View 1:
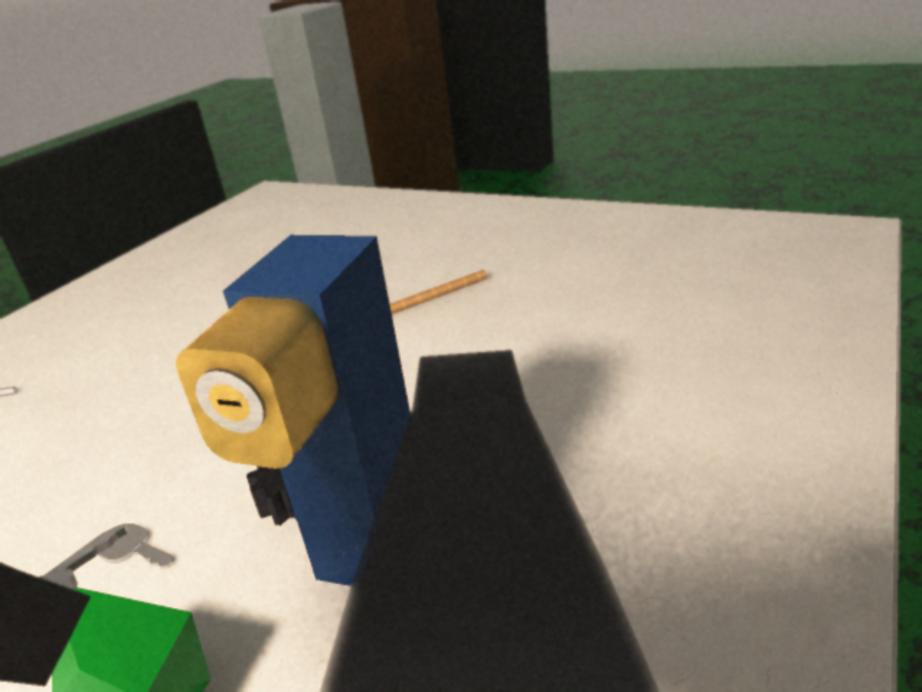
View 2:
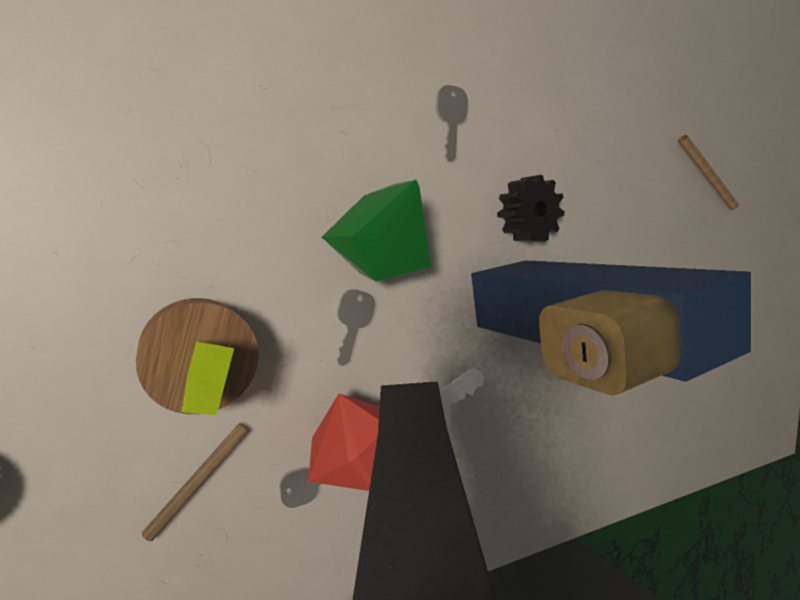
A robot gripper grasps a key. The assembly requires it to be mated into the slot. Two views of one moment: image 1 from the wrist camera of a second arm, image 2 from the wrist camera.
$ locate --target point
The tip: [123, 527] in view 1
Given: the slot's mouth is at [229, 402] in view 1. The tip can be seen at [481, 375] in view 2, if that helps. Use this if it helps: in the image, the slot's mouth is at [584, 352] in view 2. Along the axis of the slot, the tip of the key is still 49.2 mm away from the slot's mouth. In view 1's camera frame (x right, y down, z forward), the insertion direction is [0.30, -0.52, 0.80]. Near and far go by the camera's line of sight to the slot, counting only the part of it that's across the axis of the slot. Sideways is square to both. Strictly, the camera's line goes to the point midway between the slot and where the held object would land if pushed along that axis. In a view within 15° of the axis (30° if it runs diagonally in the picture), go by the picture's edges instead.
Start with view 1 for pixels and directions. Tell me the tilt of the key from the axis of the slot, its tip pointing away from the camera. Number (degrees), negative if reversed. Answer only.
15
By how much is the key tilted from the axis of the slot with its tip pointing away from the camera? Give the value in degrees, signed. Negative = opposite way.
15
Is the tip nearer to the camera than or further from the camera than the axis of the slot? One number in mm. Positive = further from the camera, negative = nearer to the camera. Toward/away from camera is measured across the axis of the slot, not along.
5.9
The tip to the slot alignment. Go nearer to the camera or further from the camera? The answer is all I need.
nearer
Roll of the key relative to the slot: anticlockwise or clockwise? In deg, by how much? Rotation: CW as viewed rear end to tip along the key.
anticlockwise, 18°
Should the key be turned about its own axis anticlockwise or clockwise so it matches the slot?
clockwise
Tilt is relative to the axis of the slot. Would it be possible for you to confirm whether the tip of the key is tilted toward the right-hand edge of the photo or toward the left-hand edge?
It is tilted toward the right-hand edge.
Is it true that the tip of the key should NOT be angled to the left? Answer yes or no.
no
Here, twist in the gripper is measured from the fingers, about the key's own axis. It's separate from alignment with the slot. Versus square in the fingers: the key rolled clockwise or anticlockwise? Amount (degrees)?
anticlockwise, 28°
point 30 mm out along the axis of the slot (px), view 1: [170, 465]
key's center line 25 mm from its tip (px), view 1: [52, 580]
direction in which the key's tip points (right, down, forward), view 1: [0.23, -0.26, 0.94]
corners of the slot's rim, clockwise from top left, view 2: [581, 341], [585, 342], [587, 362], [582, 361]
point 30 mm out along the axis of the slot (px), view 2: [530, 372]
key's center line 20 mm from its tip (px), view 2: [449, 398]
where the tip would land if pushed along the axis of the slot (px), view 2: [573, 342]
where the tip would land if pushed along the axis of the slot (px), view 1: [226, 416]
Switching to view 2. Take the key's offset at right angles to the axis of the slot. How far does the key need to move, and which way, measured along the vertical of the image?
5.1 mm toward the bottom
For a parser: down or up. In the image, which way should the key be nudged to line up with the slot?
down
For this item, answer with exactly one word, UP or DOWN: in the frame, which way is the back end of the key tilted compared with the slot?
DOWN
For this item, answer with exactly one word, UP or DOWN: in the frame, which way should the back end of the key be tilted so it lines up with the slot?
UP
